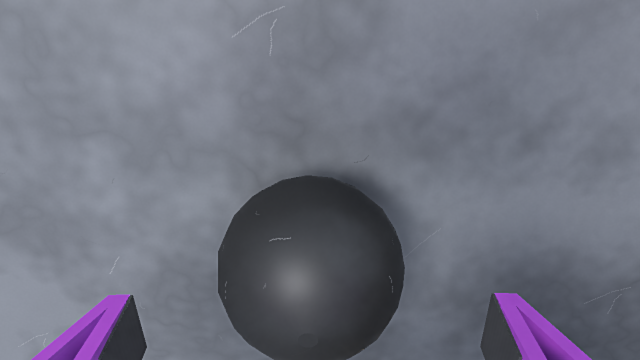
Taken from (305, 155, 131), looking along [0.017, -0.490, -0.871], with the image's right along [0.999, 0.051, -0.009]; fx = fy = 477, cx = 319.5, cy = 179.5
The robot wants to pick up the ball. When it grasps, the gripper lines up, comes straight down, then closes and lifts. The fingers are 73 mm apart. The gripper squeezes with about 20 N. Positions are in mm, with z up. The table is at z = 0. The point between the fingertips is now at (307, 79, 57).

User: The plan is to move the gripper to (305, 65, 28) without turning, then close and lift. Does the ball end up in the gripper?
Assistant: Yes

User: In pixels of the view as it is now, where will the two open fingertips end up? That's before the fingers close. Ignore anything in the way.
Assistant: (175, 277) and (435, 276)

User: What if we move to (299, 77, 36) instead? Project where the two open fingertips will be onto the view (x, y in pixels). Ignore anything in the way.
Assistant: (136, 265) and (425, 263)

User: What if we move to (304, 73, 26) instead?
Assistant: (173, 252) and (437, 251)

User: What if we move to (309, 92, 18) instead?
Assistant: (190, 178) and (461, 176)
